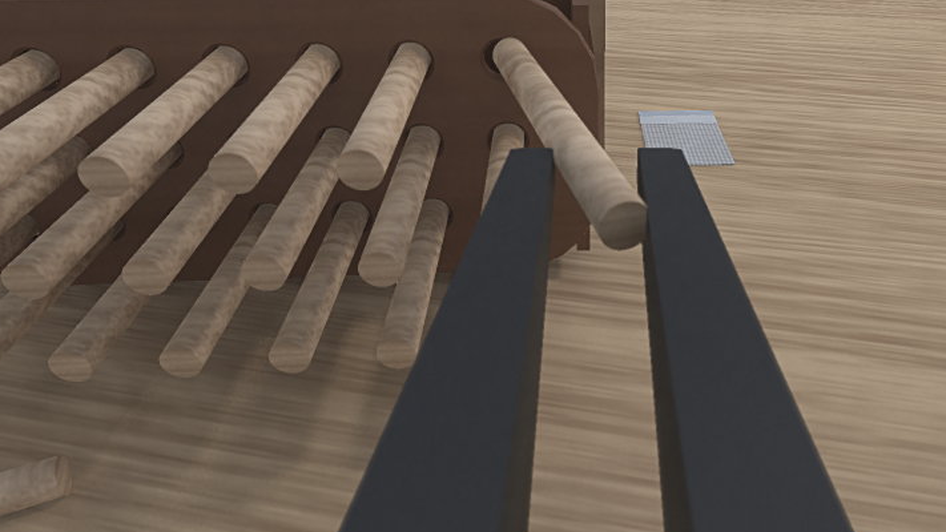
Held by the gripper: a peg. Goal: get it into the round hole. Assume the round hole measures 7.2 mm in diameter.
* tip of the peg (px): (509, 54)
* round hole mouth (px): (502, 60)
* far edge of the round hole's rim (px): (499, 77)
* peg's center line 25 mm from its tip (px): (541, 101)
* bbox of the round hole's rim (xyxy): [483, 42, 521, 77]
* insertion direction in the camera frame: [-0.06, -0.52, 0.85]
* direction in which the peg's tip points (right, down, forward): [-0.30, -0.47, 0.83]

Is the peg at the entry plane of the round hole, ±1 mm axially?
yes
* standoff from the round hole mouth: 0.9 mm
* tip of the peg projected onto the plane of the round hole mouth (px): (509, 52)
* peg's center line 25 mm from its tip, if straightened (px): (501, 109)

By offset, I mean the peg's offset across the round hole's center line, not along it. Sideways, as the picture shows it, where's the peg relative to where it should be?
Too far right

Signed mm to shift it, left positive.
1.2 mm

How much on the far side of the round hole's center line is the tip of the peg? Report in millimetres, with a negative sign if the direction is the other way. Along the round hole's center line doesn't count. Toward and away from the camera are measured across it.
-1.7

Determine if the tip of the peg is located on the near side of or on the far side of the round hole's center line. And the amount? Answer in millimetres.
1.7 mm to the near side

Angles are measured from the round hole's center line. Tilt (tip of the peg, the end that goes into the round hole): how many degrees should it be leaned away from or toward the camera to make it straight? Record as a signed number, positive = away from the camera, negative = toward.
-5°

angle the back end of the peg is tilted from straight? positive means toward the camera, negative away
+5°

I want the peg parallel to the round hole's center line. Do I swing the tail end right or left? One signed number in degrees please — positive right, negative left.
-14

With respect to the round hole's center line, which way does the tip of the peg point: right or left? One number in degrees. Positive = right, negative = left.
-14
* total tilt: 15°
